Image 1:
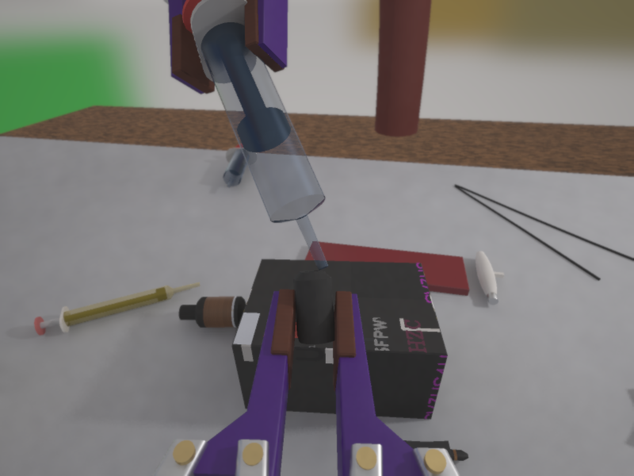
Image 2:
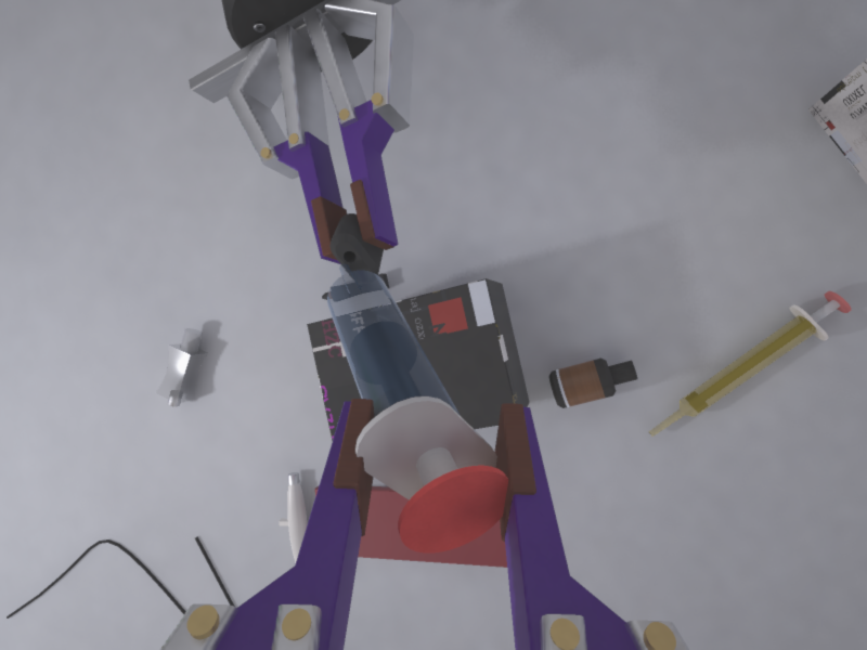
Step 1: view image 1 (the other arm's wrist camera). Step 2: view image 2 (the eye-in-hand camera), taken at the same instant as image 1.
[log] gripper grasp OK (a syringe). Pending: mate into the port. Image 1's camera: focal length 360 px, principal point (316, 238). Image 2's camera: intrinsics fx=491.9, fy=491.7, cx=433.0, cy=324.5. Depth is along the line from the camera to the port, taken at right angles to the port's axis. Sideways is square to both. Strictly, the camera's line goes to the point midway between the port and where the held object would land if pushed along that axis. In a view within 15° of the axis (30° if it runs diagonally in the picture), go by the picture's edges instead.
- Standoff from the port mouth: 0.8 mm
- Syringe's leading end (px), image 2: (344, 267)
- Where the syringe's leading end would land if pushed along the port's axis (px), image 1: (323, 270)
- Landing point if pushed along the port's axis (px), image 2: (344, 266)
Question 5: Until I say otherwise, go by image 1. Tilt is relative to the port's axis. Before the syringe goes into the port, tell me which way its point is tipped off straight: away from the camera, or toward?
Toward
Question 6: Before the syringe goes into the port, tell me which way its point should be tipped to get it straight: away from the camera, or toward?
Away
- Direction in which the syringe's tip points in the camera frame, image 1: [0.39, 0.90, -0.21]
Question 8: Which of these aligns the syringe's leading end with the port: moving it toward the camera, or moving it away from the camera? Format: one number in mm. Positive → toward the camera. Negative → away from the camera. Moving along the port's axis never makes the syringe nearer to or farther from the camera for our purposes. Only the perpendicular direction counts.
3.0
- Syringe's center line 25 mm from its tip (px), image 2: (358, 299)
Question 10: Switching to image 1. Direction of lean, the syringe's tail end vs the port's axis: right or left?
Left
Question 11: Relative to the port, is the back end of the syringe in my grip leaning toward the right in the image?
No
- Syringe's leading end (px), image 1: (323, 268)
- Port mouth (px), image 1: (311, 271)
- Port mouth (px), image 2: (349, 256)
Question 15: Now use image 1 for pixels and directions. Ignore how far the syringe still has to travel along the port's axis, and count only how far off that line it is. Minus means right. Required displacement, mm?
4.1 mm
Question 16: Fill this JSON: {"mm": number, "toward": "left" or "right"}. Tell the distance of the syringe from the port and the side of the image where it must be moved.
{"mm": 4.1, "toward": "left"}
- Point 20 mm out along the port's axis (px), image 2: (341, 282)
